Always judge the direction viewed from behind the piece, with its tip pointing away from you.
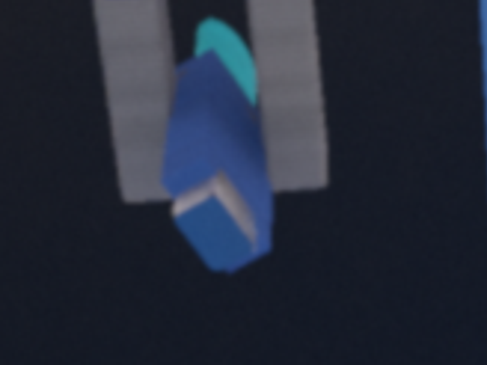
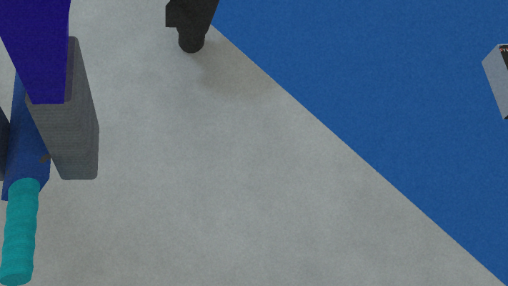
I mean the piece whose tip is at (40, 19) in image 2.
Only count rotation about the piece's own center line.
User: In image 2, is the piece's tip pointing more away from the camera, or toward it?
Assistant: away

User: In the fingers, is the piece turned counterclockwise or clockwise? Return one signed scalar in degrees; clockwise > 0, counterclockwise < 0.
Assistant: 27

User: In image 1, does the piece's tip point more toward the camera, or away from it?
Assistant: toward
